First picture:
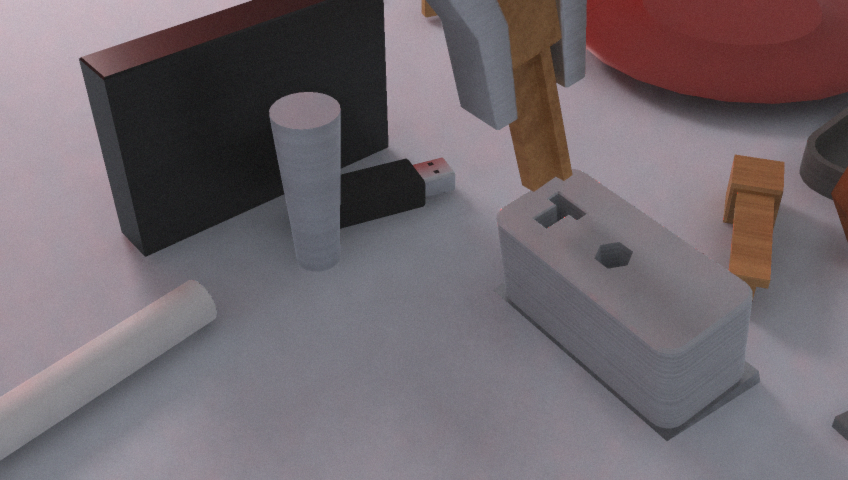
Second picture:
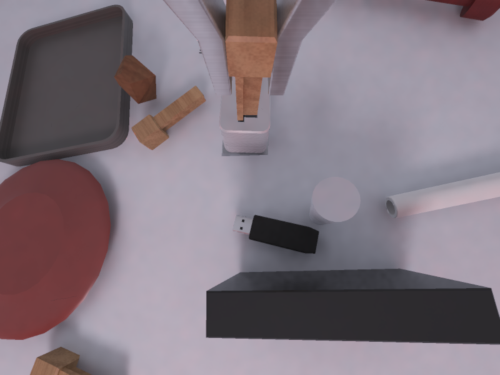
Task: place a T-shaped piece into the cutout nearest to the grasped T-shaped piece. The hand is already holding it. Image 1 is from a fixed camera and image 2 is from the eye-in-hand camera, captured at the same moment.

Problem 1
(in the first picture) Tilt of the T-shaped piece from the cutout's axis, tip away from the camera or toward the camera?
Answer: toward

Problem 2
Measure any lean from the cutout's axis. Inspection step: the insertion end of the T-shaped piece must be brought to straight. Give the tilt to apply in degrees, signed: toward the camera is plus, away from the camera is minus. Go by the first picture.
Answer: -3°

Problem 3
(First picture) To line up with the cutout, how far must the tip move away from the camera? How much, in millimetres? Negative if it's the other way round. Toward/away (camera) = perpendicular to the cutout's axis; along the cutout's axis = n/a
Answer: -4

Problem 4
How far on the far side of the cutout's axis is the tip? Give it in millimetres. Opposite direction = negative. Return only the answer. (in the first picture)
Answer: 4

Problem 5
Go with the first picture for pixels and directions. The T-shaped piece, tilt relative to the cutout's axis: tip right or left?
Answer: right

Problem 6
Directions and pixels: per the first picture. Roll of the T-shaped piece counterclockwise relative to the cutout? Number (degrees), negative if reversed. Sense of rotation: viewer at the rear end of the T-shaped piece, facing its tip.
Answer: 2

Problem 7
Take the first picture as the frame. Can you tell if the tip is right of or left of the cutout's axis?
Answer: left

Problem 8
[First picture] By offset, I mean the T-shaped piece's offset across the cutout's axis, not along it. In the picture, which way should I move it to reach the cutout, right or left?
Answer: right
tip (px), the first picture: [543, 179]
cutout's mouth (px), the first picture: [556, 212]
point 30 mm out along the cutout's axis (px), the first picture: [550, 125]
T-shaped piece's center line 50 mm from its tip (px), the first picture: [510, 13]
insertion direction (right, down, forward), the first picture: [0.14, 0.71, 0.69]
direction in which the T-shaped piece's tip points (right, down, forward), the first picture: [0.23, 0.74, 0.63]
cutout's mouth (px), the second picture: [247, 113]
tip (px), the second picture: [247, 111]
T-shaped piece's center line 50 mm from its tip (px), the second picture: [250, 40]
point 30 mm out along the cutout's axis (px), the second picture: [247, 77]
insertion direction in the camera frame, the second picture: [0.00, 0.24, 0.97]
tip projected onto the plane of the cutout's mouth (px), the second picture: [247, 120]
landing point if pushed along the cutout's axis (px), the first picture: [545, 204]

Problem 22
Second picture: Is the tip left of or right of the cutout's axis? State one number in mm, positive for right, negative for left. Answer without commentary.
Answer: 0

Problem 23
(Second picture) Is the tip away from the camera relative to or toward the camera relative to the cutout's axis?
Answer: toward

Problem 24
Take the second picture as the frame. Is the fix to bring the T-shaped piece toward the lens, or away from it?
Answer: Away from the lens, 5 mm.
